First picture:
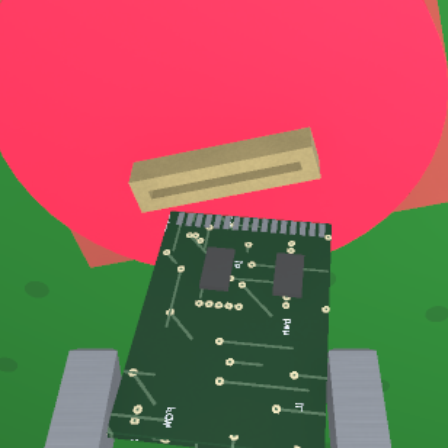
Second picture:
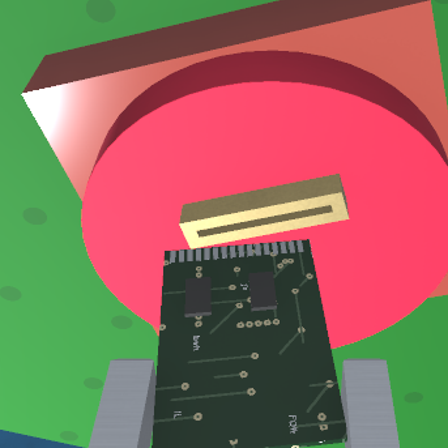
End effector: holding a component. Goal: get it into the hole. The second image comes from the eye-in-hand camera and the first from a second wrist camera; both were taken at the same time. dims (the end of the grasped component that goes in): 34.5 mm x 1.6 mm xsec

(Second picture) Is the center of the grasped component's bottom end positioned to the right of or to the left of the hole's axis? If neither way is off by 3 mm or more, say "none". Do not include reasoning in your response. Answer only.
left
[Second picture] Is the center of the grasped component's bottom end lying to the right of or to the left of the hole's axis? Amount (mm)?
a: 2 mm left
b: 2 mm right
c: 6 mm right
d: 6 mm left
d
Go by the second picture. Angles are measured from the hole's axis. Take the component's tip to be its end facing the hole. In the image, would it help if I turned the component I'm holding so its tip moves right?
Yes
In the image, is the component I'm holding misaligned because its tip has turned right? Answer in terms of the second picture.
No
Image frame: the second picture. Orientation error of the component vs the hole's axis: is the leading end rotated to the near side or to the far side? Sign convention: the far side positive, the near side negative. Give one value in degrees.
+2
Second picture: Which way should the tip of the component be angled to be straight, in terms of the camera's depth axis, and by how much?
Toward the camera, 2°
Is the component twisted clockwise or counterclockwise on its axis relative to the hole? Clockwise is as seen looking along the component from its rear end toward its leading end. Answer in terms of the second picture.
clockwise
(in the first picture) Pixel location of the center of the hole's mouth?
[224, 180]
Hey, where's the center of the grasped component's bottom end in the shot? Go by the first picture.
[250, 219]
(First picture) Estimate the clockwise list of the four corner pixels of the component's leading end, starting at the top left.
[171, 210], [331, 223], [331, 228], [171, 215]
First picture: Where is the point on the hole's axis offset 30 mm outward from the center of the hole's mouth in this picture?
[216, 289]
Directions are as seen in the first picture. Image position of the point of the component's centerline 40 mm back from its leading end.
[221, 398]
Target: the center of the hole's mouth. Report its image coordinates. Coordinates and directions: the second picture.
[263, 221]
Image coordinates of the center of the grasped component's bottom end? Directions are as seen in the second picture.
[237, 246]
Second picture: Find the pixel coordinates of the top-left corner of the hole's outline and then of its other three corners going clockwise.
[196, 230], [331, 204], [333, 211], [199, 237]
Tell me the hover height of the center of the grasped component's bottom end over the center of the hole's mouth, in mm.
10 mm
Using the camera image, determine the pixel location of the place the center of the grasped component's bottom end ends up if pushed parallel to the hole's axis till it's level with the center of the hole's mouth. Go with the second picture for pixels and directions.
[239, 216]
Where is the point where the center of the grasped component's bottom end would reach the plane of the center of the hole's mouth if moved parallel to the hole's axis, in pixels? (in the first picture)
[251, 186]
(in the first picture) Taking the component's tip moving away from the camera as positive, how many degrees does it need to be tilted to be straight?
2°
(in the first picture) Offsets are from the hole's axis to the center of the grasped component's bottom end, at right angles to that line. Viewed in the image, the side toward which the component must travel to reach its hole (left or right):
Left
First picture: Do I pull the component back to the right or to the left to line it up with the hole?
left
